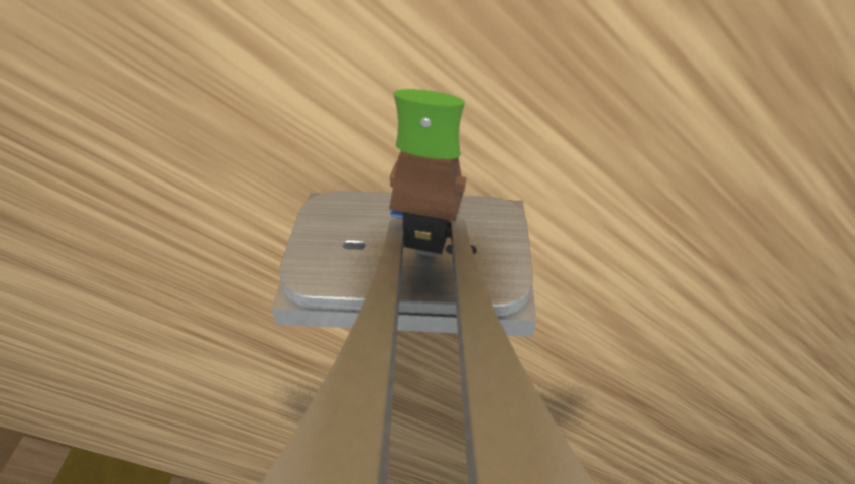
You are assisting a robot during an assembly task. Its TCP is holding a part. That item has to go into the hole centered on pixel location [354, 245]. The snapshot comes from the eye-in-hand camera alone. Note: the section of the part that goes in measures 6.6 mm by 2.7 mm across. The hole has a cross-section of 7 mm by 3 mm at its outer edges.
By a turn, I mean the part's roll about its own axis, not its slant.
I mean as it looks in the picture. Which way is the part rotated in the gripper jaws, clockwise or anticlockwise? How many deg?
clockwise, 13.5 degrees
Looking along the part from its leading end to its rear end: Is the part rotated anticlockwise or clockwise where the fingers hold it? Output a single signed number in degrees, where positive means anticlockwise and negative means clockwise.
13.5
